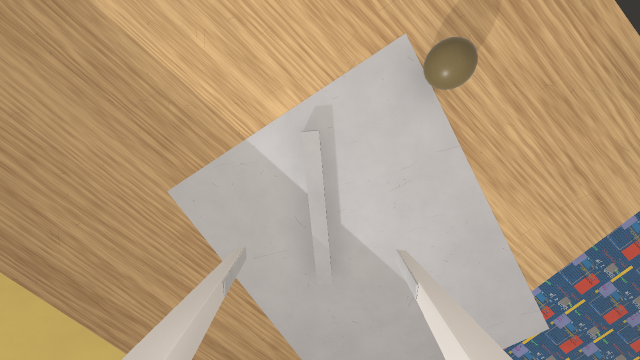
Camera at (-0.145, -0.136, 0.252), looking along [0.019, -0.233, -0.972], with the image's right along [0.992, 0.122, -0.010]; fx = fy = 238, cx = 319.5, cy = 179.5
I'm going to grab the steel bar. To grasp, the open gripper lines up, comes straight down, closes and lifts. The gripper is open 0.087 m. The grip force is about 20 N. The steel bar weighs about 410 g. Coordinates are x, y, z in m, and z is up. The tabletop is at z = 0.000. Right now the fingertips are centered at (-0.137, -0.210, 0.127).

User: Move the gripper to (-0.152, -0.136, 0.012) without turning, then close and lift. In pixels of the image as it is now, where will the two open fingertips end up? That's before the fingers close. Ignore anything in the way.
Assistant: (271, 121) and (359, 122)

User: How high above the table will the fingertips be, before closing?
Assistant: 0.012 m

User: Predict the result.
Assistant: The fingers miss it, and close on air.
